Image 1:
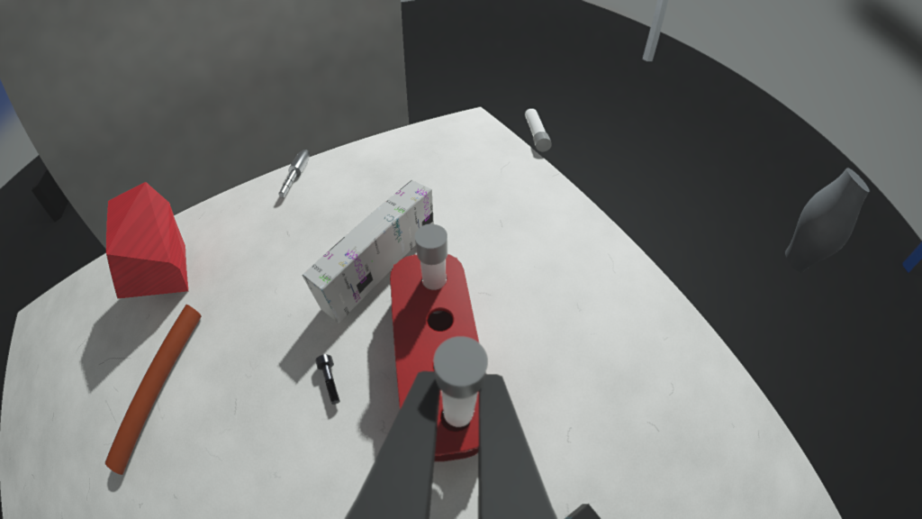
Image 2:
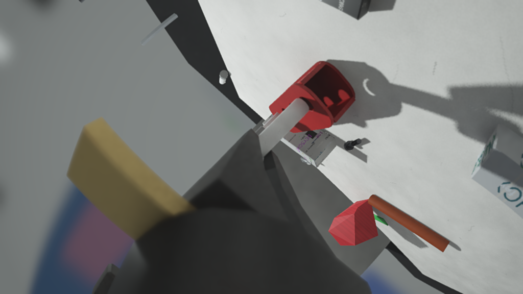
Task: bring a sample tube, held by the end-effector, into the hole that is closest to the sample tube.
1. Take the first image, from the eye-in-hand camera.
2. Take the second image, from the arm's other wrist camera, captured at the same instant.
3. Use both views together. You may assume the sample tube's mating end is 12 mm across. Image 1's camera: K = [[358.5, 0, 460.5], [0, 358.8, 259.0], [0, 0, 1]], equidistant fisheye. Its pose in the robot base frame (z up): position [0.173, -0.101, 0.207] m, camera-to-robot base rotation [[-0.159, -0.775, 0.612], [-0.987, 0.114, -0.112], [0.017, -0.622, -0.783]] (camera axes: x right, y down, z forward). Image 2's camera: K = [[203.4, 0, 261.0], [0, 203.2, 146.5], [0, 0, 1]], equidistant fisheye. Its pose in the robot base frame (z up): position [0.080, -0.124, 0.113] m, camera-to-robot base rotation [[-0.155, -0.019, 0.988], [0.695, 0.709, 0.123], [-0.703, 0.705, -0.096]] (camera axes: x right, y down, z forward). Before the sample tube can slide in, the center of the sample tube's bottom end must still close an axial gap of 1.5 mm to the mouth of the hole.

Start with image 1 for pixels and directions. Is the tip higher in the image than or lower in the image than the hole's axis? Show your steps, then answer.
Tip at [458, 413], hole at [455, 417]
Gap along the axis ≈ 1.5 mm
Pushed straight in, it lands at [458, 414]
Its miss has a component of 3.0 px up in the image
Scale that way ≈ 2.28 px/mm
Offset = 3.0 / 2.28 = 1.3 mm
So: higher
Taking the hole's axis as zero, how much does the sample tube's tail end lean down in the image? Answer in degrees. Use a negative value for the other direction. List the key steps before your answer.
Tip at [458, 413]
50 mm back along its center line: [460, 371]
If it were straight, that would be at [460, 371]
The difference has a component of 0.0 px down in the image
At about 3.24 px/mm, that's 0.0 / 3.24 = 0.0 mm
Its tail end leans asin(0.0 / 50) = 0° that way
So: 0
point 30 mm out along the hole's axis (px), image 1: [455, 396]
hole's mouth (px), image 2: [306, 104]
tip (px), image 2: [303, 104]
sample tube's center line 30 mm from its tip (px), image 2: [272, 134]
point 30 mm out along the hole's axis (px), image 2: [275, 134]
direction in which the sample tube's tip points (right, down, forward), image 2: [0.70, -0.70, 0.10]
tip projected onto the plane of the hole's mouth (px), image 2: [304, 102]
